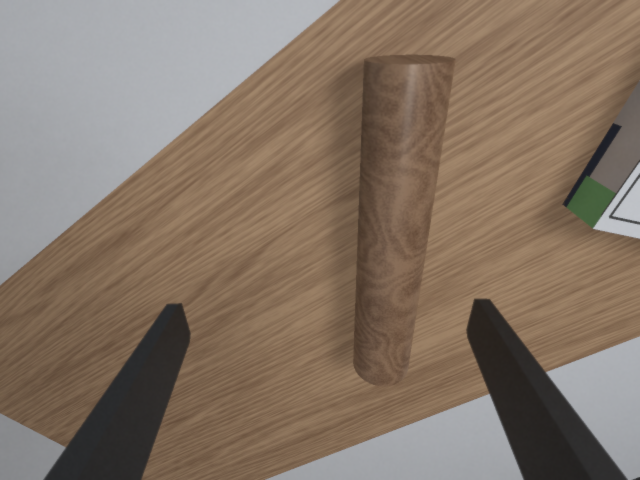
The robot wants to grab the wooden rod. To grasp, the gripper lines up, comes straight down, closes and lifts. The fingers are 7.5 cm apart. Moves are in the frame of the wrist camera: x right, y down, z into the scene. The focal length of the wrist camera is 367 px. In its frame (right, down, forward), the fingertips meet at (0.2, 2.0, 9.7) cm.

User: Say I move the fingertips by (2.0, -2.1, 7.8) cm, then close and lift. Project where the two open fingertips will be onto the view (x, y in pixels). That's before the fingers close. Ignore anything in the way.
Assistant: (287, 239) and (445, 236)

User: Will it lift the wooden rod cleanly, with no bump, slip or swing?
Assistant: Yes

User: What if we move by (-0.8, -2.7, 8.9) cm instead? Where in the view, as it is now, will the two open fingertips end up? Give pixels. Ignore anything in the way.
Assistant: (235, 227) and (383, 224)

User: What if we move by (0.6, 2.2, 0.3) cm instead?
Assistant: (212, 395) and (487, 392)
